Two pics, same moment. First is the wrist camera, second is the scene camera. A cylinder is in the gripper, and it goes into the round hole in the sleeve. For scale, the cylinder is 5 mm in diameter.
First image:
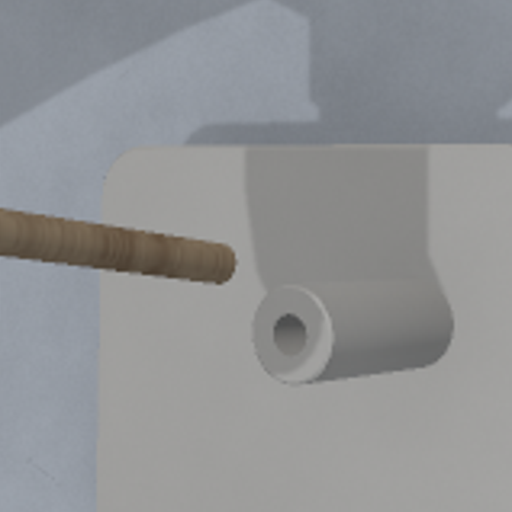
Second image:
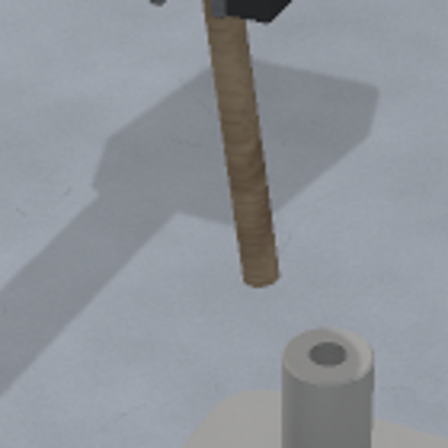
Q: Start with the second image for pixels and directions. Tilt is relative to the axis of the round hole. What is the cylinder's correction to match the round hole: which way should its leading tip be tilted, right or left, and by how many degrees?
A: Left, 7 degrees
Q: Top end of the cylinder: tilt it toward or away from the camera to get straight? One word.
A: toward
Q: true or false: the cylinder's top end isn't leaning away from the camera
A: false
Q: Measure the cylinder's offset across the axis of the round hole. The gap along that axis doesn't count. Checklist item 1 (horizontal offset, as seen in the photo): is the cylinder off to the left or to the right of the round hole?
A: Left
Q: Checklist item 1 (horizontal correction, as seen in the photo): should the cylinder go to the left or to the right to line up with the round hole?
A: Right
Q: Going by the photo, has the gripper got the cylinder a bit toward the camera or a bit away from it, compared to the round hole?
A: A bit away from the camera, 2 mm.
